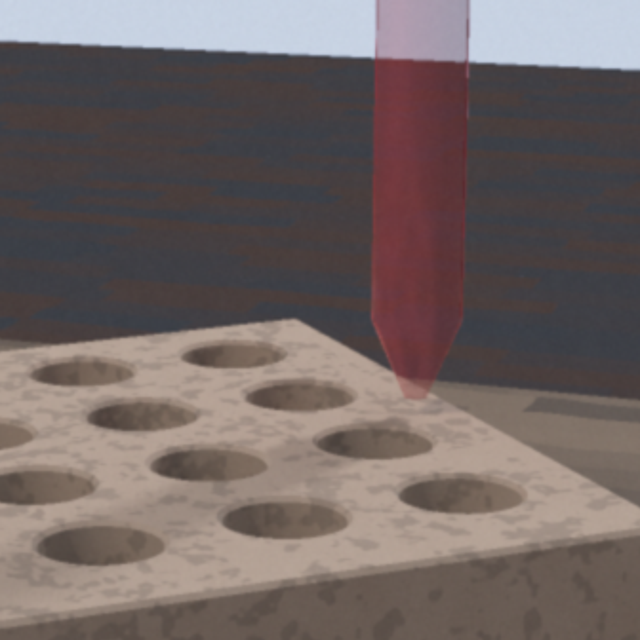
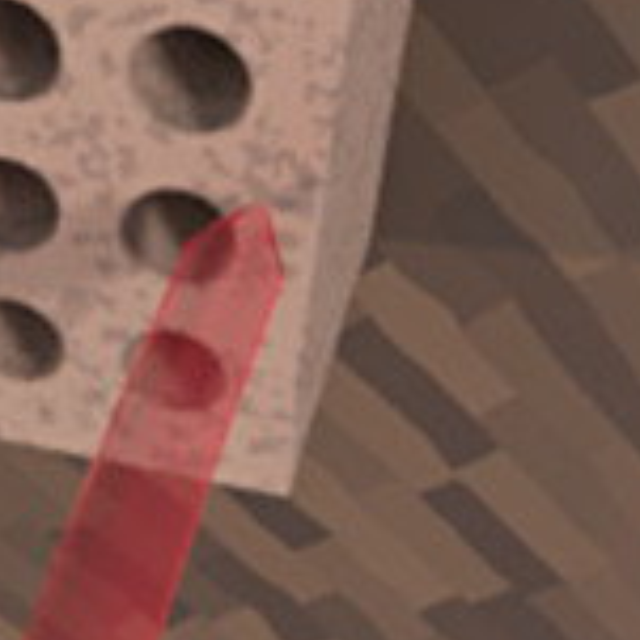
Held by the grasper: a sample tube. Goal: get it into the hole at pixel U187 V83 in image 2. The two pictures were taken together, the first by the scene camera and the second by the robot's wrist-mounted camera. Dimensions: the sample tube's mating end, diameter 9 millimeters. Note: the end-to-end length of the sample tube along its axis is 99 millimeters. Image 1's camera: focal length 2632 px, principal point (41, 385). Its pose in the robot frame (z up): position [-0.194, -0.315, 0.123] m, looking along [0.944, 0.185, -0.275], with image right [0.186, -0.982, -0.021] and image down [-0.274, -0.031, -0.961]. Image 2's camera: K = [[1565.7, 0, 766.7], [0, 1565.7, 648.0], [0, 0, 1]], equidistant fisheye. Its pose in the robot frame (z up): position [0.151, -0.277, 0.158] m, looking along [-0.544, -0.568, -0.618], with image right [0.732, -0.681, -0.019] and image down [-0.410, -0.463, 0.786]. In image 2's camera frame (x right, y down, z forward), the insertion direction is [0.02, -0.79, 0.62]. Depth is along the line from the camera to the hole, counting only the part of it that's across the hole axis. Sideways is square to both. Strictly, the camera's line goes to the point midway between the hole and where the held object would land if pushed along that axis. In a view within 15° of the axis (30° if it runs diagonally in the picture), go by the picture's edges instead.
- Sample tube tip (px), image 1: (415, 396)
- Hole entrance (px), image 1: (299, 394)
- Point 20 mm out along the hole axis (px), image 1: (300, 206)
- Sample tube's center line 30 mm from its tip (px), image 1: (421, 102)
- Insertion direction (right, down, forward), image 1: [0.02, 0.96, 0.27]
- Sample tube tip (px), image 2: (257, 211)
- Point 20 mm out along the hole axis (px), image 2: (112, 222)
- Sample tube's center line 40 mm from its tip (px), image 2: (124, 545)
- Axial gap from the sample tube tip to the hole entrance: 2 mm
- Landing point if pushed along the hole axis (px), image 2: (262, 199)
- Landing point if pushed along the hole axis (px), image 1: (415, 414)

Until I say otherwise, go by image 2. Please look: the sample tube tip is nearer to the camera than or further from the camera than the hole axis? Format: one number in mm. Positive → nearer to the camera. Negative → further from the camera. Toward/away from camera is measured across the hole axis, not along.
-8

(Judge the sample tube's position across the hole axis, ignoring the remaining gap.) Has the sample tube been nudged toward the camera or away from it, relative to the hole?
Away from it

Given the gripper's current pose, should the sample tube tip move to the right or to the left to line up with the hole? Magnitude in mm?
Left, 11 mm

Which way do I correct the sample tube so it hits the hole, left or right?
left

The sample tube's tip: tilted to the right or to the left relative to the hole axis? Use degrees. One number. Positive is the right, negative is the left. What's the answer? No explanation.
0.0

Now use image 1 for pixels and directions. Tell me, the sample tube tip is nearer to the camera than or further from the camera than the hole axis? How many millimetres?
Nearer, 6 mm

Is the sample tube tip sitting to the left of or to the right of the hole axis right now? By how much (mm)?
Right, 12 mm
